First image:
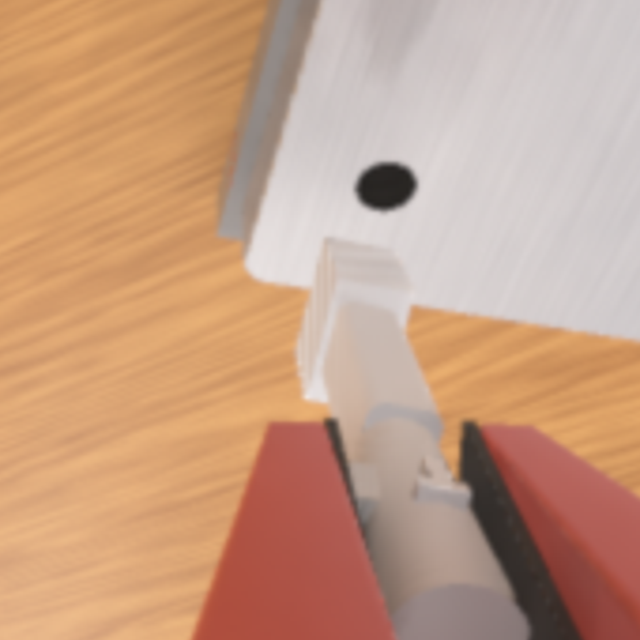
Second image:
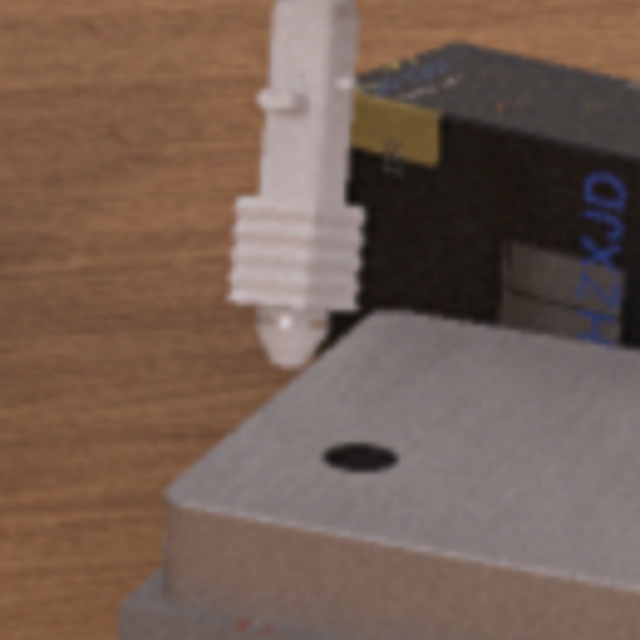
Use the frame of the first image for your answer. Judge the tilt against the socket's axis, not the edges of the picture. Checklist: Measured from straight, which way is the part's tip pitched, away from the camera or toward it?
The tip is pitched 18° away from the camera.
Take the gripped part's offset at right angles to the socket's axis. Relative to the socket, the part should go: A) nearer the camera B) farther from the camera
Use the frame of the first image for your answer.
A
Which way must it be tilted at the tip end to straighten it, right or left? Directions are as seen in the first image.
right
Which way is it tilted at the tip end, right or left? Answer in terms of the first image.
left
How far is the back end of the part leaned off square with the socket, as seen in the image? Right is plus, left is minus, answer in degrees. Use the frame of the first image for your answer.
4°
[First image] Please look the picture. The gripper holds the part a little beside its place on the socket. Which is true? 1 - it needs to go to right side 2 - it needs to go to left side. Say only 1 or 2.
1
